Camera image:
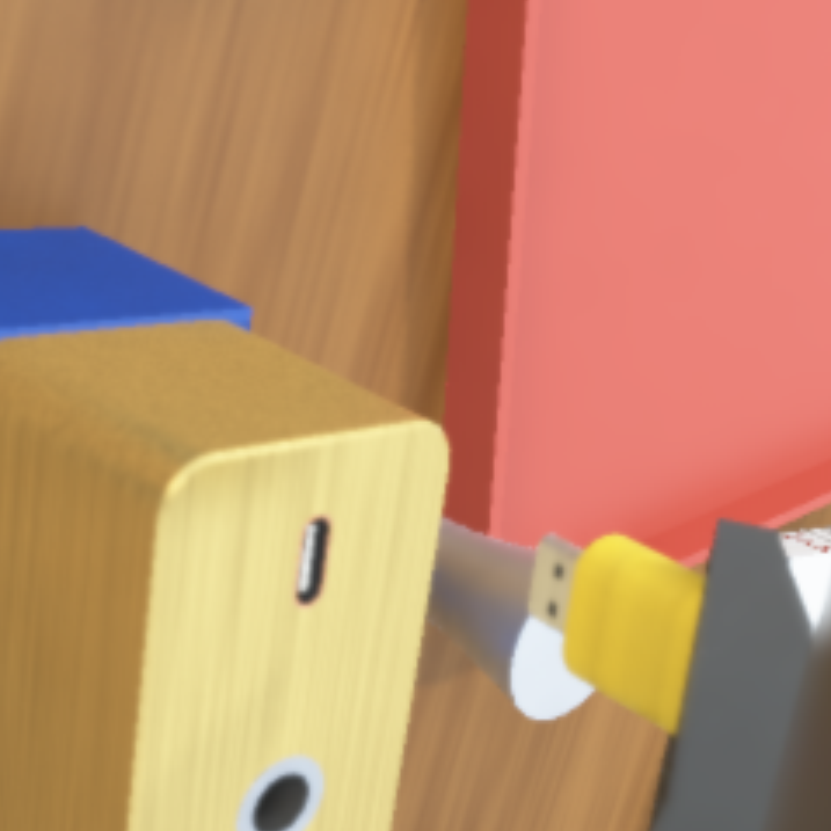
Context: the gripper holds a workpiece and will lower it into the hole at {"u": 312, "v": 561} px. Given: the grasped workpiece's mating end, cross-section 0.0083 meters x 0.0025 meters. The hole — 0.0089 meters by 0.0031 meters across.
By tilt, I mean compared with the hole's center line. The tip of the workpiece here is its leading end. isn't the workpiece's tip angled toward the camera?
no
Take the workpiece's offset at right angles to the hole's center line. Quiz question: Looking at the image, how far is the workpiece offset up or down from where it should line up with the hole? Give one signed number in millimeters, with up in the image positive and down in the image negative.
+9 mm
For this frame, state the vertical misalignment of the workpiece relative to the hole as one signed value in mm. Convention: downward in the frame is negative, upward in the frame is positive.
+9 mm
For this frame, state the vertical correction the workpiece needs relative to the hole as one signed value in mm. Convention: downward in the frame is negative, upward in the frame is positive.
-9 mm
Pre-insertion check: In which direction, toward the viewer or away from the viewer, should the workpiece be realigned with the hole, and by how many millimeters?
Toward the viewer, 8 mm
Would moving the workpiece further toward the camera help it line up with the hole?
Yes
